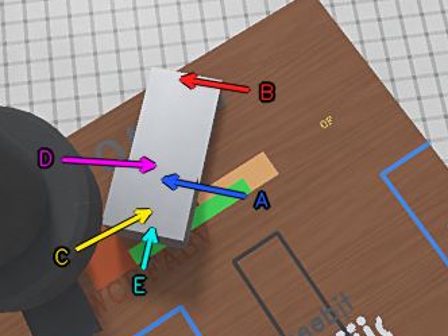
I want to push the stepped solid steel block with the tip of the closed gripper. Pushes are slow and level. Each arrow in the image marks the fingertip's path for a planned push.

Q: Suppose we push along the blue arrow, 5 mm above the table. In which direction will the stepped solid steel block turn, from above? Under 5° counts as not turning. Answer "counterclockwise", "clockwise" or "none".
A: none

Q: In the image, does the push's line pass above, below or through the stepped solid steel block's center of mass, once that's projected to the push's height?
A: Through it

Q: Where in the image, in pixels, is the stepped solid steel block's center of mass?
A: (162, 174)

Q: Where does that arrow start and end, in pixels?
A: From (244, 196) to (164, 179)
